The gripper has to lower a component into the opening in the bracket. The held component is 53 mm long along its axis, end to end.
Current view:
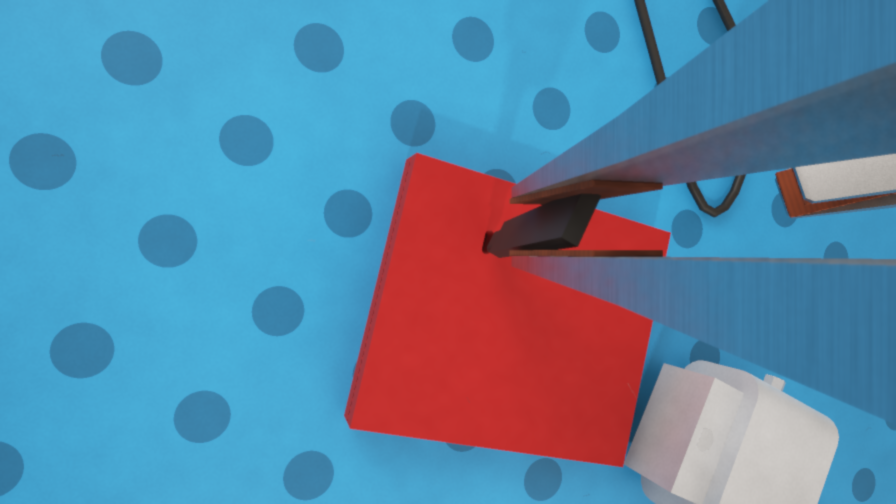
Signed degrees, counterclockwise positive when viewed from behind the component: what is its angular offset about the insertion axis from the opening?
-15
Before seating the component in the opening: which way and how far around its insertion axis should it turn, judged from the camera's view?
counterclockwise 15°
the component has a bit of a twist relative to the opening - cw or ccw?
cw
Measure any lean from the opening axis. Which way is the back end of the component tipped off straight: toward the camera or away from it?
The back end is tipped toward the camera.
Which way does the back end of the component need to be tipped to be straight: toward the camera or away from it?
The back end needs to be tipped away from the camera.
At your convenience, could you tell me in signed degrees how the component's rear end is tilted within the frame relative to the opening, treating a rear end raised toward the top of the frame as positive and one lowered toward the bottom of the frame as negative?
+5°
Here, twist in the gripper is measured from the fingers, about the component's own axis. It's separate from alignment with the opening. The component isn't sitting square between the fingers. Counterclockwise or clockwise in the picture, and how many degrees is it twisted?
Clockwise, 29°
